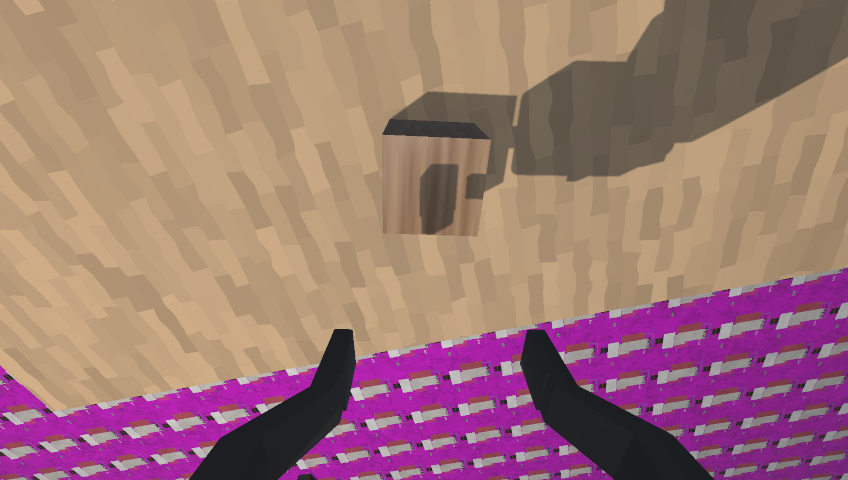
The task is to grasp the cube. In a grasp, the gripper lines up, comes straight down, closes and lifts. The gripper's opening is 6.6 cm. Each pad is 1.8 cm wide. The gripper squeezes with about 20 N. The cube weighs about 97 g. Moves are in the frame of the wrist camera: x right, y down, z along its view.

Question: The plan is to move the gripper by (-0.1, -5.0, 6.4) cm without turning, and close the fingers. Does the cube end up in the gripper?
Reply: Yes

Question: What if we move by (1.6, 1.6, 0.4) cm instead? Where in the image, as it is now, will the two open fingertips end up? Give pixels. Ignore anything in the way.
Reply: (395, 383) and (558, 383)

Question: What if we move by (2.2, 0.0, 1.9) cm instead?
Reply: (413, 332) and (560, 333)

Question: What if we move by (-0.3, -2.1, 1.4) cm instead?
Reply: (355, 287) and (507, 288)

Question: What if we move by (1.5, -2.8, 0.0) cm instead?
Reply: (393, 273) and (561, 274)
